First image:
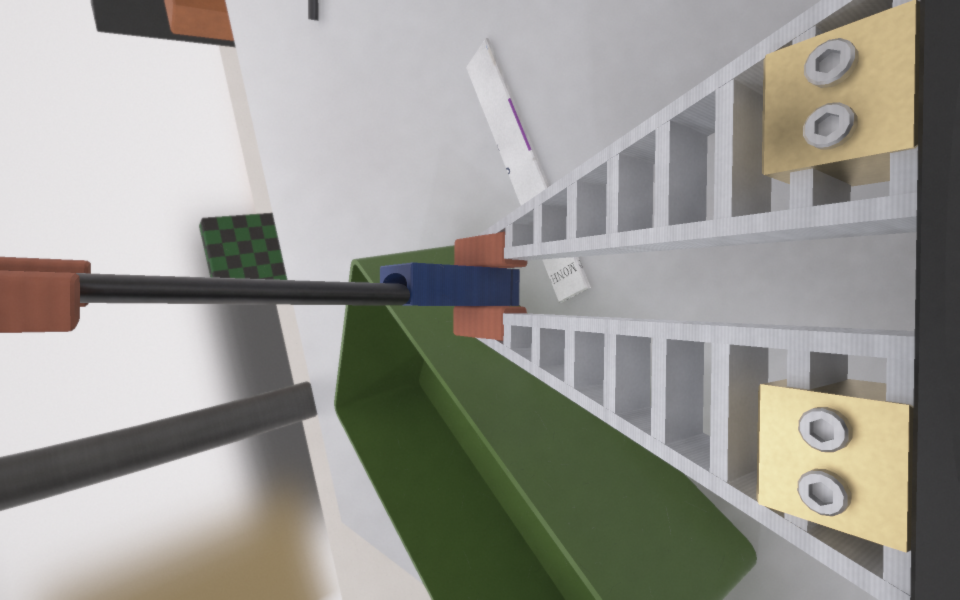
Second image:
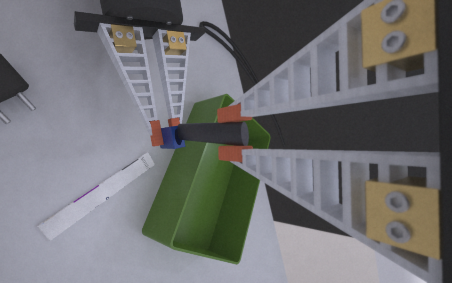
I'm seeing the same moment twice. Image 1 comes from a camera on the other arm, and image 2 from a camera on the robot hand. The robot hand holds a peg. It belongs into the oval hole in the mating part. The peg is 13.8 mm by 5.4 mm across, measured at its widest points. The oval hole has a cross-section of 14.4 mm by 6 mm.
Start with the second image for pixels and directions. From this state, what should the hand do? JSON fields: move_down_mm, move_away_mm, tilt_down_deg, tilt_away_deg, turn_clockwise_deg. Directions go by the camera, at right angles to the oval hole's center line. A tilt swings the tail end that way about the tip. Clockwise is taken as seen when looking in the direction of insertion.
{"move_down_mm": 4.0, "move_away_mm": -2.2, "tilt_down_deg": -3, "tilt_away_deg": 0, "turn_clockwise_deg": -1}

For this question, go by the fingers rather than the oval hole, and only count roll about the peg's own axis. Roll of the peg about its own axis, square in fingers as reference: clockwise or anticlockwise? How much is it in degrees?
7° anticlockwise
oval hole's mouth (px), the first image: (394, 284)
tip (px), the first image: (398, 294)
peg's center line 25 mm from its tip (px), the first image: (292, 292)
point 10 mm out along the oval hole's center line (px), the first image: (356, 283)
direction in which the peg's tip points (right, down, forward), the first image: [0.85, 0.01, 0.52]
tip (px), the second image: (180, 131)
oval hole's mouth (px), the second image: (178, 136)
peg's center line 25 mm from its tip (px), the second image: (194, 132)
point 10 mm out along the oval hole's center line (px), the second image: (183, 136)
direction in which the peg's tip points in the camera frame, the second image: [-0.58, -0.05, 0.81]
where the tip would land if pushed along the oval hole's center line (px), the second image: (180, 131)
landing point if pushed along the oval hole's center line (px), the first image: (400, 294)

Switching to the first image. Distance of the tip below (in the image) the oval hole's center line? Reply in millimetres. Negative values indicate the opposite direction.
2.5

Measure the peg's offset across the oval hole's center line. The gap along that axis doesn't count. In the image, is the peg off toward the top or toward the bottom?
Bottom
